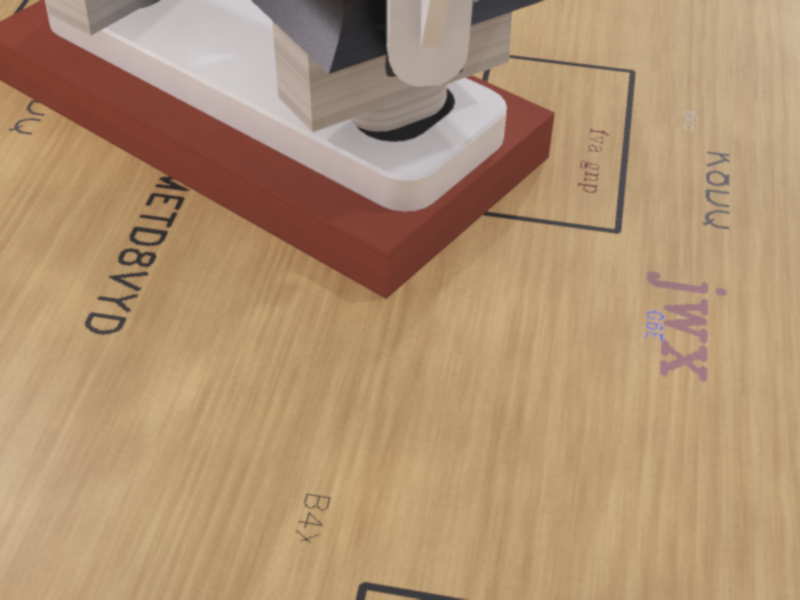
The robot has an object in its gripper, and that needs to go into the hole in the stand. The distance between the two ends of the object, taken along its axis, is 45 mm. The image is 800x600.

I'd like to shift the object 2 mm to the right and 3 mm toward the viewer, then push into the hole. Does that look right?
No. That move goes the wrong way. Twist the object 20° anticlockwise, as seen from its top. Move the object 2 mm to the right and 3 mm away from the viewer. Then slide it straight in.
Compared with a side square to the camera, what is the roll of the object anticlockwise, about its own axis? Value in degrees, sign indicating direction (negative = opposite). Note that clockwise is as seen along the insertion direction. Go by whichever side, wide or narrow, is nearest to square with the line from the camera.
+32
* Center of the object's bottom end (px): x=395, y=106
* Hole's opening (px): x=404, y=109
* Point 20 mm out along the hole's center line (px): x=407, y=23
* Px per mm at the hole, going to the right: 4.9
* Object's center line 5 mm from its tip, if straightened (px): x=396, y=85
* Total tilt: 2°
